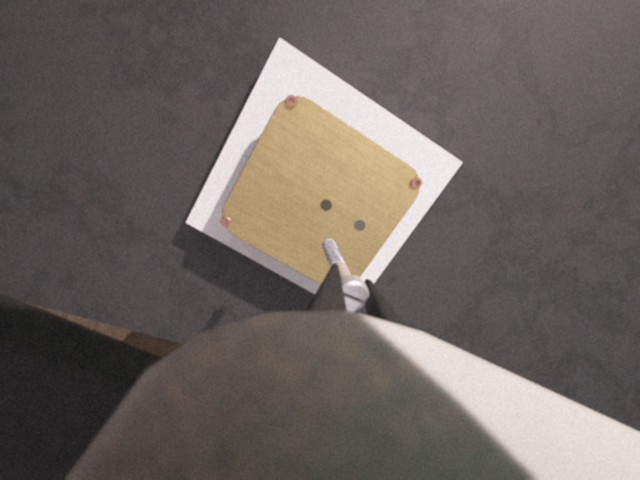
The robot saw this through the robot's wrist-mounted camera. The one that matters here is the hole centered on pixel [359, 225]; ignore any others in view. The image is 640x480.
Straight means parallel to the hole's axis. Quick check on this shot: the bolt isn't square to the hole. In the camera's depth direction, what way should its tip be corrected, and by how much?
Away from the camera, 8°

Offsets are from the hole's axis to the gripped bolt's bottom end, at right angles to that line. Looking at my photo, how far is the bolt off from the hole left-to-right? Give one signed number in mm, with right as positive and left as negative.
-17 mm

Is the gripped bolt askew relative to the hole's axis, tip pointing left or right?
left

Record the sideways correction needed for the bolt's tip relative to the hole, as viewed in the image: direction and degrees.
Right, 8°

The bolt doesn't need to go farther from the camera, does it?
Yes, it does.

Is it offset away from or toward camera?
Toward
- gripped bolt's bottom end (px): [328, 244]
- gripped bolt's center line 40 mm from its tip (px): [351, 295]
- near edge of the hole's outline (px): [358, 220]
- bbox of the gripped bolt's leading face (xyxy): [321, 238, 334, 250]
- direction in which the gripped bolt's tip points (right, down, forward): [-0.16, -0.40, 0.90]
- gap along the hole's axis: 41 mm
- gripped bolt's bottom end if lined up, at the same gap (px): [369, 251]
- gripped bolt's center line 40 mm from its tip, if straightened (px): [330, 285]
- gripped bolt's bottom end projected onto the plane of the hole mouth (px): [327, 220]
